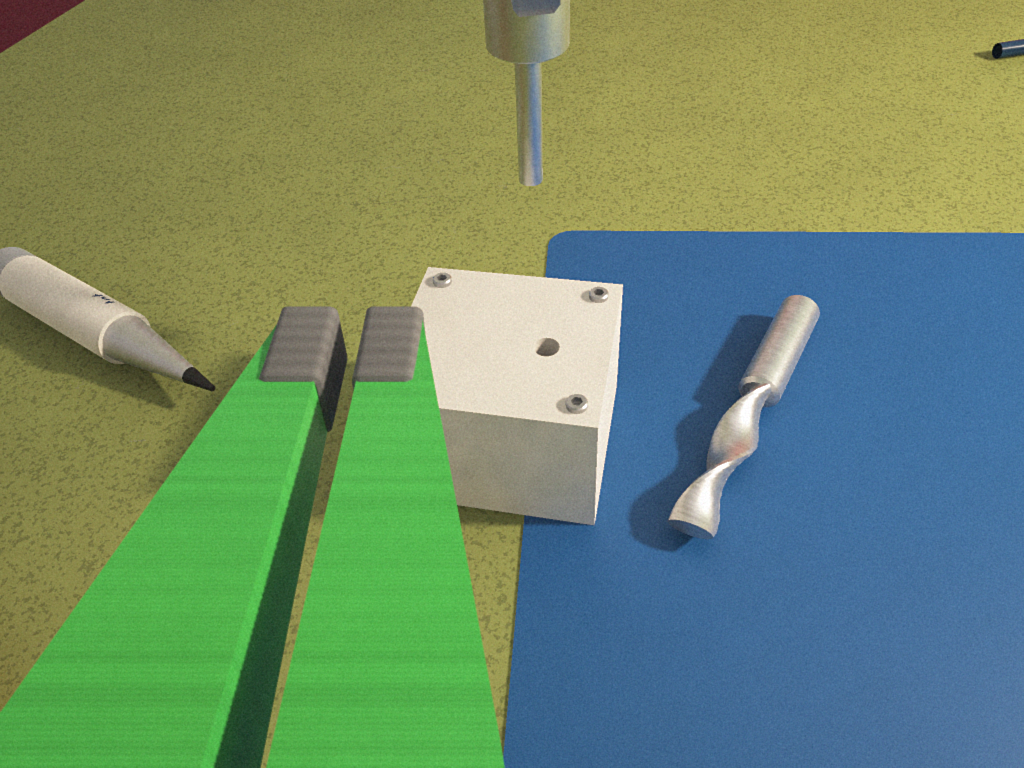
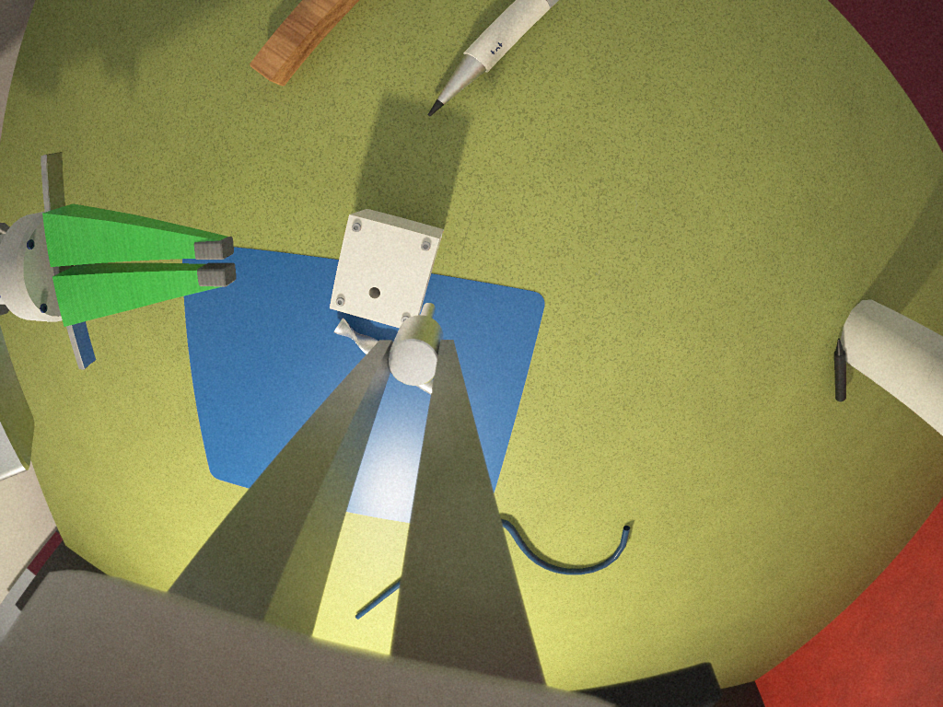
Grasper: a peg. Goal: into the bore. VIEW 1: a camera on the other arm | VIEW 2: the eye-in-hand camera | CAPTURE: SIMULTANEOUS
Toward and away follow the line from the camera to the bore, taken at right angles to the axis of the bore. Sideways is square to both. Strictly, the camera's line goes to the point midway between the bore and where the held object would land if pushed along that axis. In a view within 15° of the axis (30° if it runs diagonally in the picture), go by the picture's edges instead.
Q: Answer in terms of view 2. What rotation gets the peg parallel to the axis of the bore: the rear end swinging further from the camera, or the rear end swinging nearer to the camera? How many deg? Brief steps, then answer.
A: If it were straight, the peg would be seen about 19° from end-on
It's seen about 20° from end-on
Its rear end leans 20 - 19 = 1° further from the camera, so its tip points nearer to the camera
So: 1° nearer

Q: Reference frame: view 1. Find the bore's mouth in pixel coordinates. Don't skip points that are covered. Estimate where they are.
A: [546, 347]

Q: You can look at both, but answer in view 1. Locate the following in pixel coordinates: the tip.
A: [530, 179]

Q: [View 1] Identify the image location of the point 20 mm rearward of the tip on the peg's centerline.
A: [528, 101]

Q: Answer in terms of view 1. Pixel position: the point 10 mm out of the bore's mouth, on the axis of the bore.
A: [545, 316]

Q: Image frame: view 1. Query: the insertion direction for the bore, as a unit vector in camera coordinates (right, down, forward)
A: [0.06, 0.68, 0.73]

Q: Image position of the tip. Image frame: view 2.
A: [429, 308]

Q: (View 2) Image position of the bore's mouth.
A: [374, 292]

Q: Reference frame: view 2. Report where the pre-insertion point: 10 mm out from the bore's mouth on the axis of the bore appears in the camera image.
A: [370, 298]

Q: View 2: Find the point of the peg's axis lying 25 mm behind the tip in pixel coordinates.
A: [423, 328]

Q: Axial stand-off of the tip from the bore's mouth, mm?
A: 26.1 mm

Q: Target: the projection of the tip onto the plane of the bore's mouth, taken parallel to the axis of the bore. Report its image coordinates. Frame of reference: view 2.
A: [433, 293]

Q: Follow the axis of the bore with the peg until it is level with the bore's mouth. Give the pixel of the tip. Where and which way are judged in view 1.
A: [534, 264]
